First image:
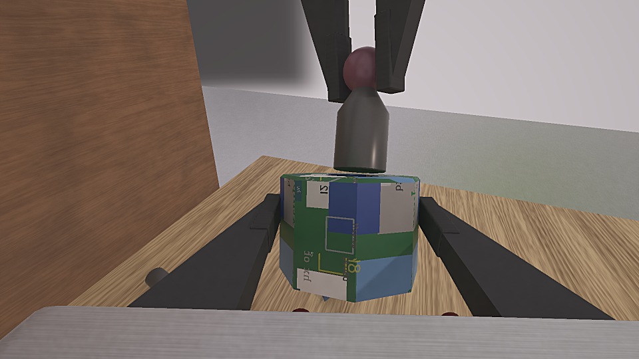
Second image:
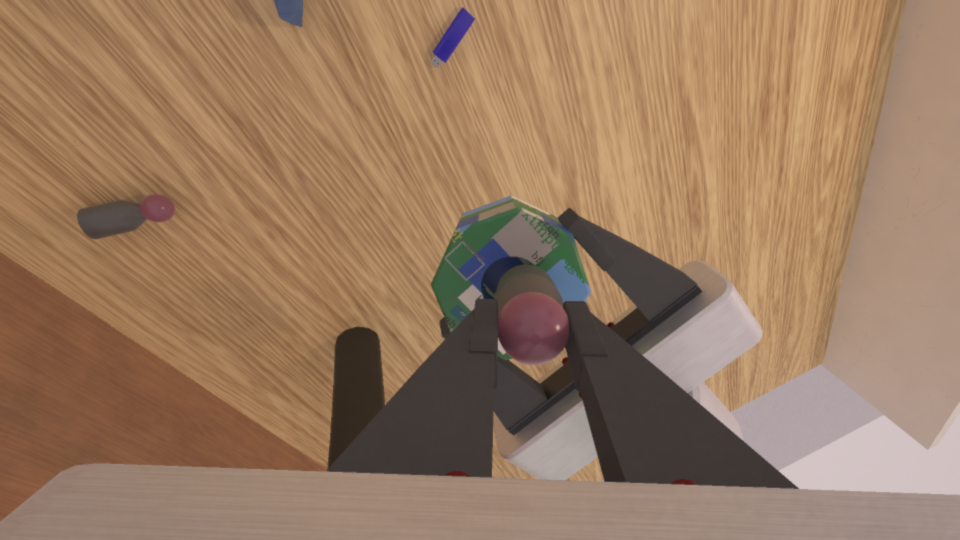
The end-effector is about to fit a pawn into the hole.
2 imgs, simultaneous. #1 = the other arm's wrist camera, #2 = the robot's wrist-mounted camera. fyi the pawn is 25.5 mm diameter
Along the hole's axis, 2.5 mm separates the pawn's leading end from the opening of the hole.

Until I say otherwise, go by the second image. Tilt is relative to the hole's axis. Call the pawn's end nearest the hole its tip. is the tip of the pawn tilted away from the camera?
yes
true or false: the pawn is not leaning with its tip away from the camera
false
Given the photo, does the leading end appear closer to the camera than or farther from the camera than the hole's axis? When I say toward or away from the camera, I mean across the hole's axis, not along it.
Farther
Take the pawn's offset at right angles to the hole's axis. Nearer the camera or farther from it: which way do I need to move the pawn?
Nearer the camera.
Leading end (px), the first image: (359, 170)
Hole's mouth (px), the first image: (352, 175)
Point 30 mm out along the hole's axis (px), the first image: (353, 115)
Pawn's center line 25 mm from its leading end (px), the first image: (362, 120)
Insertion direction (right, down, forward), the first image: [-0.02, 1.00, 0.05]
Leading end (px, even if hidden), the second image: (525, 293)
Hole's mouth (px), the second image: (512, 286)
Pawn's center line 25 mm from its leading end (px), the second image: (528, 308)
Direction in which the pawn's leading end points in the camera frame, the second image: [0.05, -0.16, 0.99]
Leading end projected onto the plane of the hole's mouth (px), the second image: (525, 291)
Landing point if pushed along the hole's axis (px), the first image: (359, 175)
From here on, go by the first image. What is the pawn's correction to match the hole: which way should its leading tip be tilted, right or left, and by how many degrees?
Right, 3 degrees
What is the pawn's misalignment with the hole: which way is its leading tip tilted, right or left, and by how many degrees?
Left, 3 degrees
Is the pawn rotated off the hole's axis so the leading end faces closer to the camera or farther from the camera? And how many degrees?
6 degrees closer
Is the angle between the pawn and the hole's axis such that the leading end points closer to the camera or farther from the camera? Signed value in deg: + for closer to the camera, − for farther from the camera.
6
